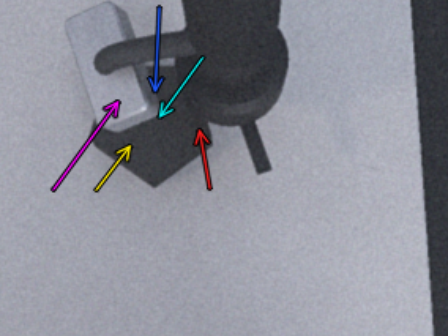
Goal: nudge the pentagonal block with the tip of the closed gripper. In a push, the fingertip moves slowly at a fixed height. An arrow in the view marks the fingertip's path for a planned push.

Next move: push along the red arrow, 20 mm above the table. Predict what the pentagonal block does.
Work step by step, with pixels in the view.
The push goes from (209, 188) to (199, 131).
In the view, it goes mostly up.
The center of mass is at (152, 122).
The push's line passes right of the center of mass.
Pushing up, right of the center of mass, turns it counterclockwise.
Answer: It slides, and turns counterclockwise by about 30° (seen from above).
